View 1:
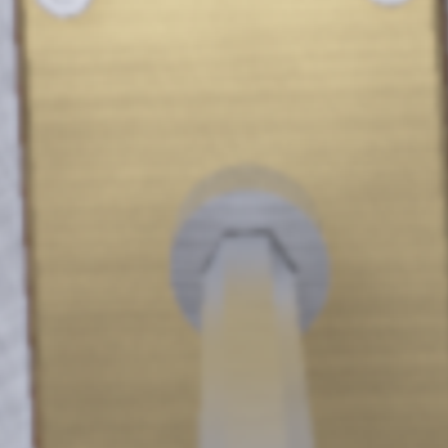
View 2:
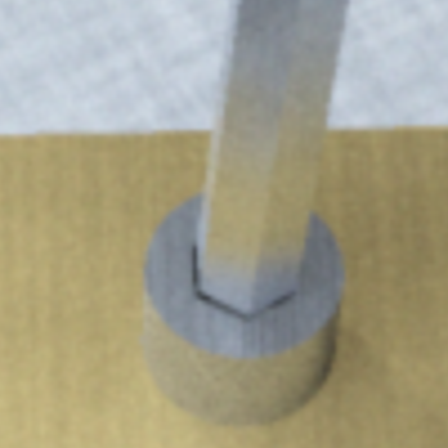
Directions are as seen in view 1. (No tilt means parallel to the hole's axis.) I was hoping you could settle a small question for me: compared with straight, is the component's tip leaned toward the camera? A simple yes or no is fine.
Yes
